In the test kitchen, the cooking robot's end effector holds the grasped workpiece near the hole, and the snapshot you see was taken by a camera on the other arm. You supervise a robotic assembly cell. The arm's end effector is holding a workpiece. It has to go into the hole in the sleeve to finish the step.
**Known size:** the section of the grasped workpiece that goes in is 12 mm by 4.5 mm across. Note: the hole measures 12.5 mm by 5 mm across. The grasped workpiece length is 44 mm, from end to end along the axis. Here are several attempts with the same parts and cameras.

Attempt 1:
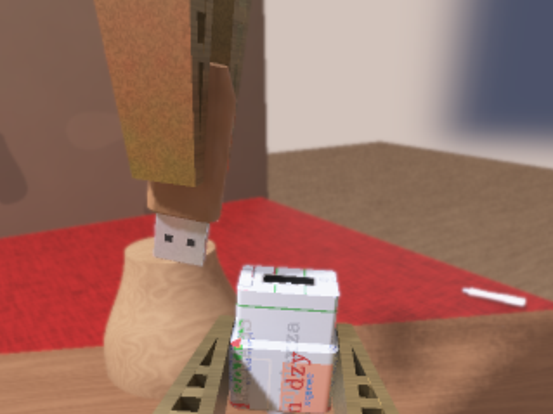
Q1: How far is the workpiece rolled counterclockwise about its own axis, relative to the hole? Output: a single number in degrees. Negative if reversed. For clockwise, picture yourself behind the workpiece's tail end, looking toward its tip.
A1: 0
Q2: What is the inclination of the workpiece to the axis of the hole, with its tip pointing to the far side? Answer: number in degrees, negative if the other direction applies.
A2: 4
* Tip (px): [179, 258]
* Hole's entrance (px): [288, 280]

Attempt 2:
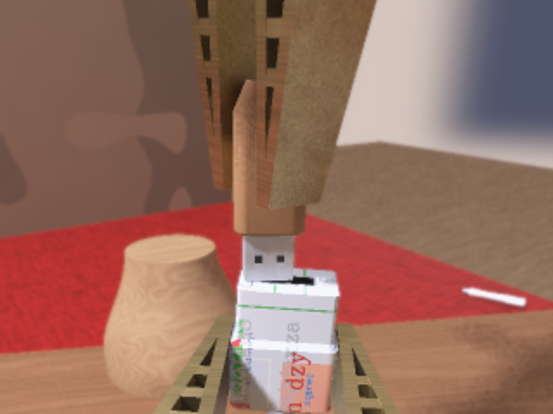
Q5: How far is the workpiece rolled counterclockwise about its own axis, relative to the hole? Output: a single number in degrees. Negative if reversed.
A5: 11
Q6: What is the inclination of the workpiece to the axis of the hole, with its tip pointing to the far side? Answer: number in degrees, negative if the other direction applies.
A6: -1
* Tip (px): [267, 278]
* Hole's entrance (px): [288, 280]

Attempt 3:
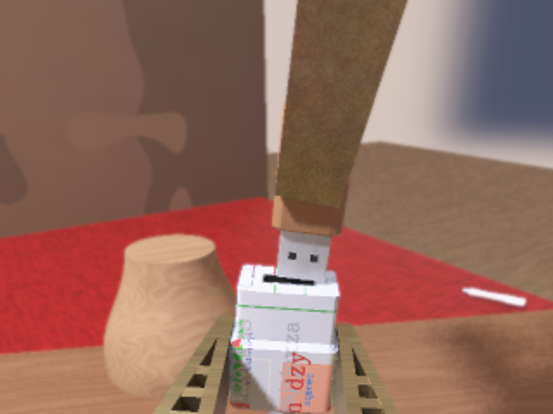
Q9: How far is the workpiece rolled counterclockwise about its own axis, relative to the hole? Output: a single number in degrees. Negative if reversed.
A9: -3
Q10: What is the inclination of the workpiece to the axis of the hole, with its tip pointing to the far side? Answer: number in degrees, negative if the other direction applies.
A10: -3
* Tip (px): [300, 276]
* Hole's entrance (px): [288, 280]

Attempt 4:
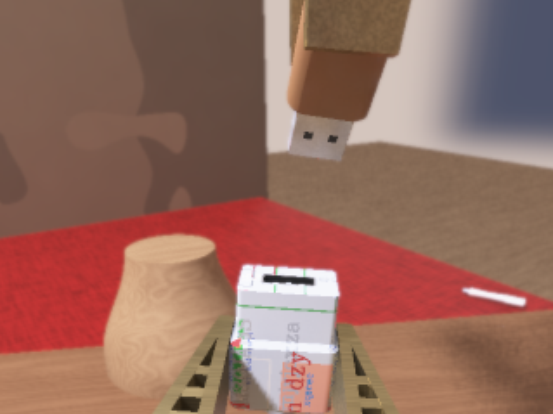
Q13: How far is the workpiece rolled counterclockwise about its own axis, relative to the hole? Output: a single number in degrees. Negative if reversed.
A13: 5
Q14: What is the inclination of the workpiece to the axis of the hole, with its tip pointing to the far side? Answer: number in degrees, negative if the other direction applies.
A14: 32
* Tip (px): [314, 151]
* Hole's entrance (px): [288, 280]

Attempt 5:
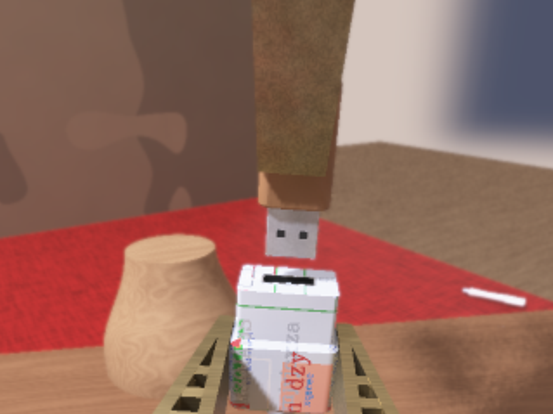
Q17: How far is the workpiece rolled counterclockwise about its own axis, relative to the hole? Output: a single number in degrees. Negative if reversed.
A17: 0
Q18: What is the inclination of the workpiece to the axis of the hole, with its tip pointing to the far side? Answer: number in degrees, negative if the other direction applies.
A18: 0
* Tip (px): [290, 254]
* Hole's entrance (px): [288, 280]

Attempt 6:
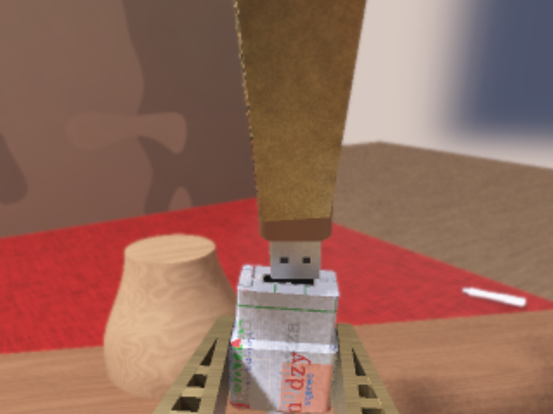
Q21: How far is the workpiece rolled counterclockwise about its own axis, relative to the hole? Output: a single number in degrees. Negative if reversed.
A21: 1
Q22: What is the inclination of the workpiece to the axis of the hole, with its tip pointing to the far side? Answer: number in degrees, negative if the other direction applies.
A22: 14
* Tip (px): [295, 273]
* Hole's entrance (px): [288, 280]

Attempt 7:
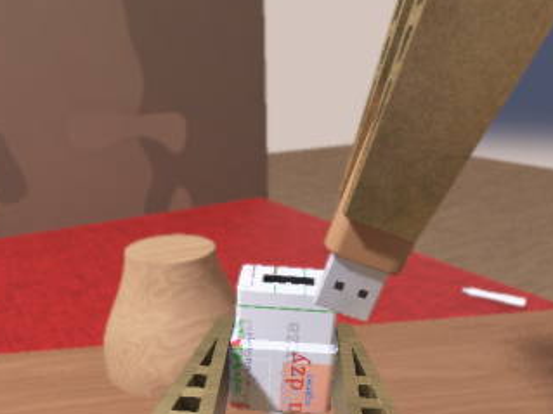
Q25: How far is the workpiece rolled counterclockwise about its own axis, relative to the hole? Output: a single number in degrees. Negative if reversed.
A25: 0
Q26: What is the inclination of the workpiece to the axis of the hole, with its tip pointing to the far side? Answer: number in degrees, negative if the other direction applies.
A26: -3
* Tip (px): [339, 309]
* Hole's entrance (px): [288, 280]

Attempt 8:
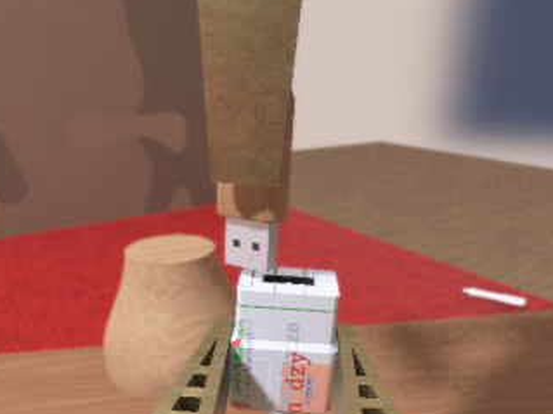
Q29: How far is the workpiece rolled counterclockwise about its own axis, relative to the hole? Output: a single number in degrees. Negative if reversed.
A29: -27
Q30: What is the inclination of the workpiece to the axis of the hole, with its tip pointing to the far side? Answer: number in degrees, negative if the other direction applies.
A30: -6
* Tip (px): [250, 266]
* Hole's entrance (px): [288, 280]
